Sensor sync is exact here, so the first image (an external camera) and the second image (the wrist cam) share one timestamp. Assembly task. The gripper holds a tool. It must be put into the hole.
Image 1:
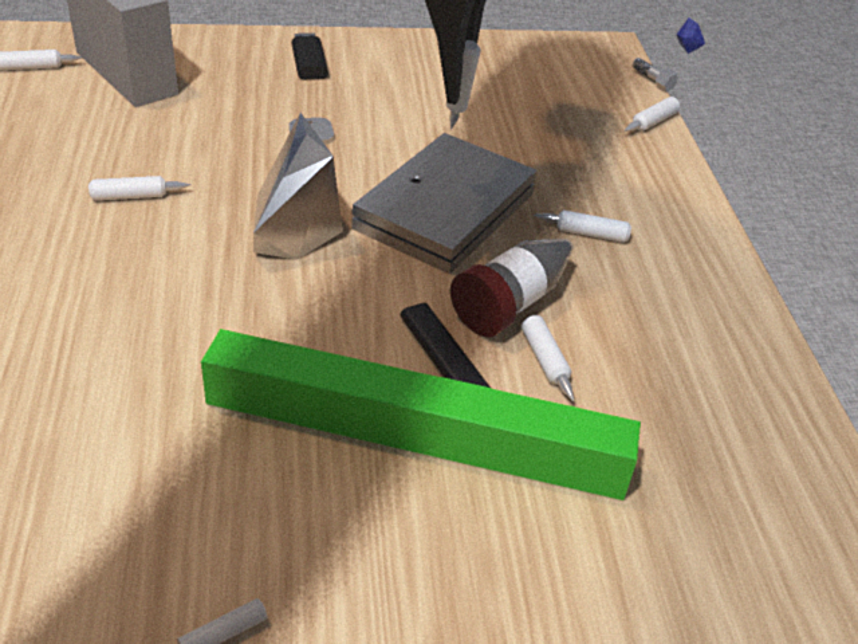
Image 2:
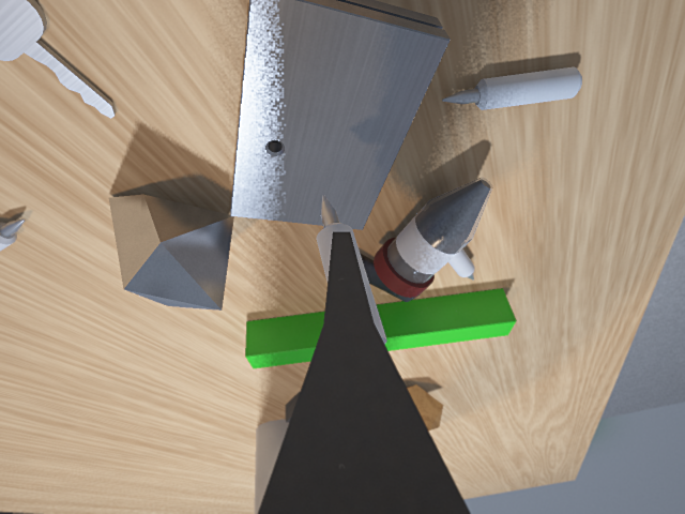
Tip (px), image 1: (451, 129)
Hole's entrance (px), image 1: (415, 179)
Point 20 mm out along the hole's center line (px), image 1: (418, 147)
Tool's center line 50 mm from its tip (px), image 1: (469, 47)
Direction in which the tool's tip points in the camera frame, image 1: [-0.16, 0.62, 0.77]
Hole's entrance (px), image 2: (275, 148)
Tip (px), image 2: (323, 195)
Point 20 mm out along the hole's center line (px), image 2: (275, 184)
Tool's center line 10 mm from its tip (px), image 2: (330, 221)
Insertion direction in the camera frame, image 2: [-0.11, -0.78, 0.61]
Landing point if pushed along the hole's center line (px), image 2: (316, 134)
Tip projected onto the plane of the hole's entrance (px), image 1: (446, 181)
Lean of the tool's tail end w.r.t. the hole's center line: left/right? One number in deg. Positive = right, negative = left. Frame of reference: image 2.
8
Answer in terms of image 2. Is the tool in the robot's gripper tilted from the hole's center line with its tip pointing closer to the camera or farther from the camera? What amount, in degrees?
Closer, 7°
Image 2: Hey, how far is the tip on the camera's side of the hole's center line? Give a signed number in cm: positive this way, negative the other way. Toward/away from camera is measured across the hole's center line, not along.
0.53
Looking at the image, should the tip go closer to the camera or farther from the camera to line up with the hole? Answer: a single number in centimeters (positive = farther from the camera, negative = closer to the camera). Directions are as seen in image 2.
0.53
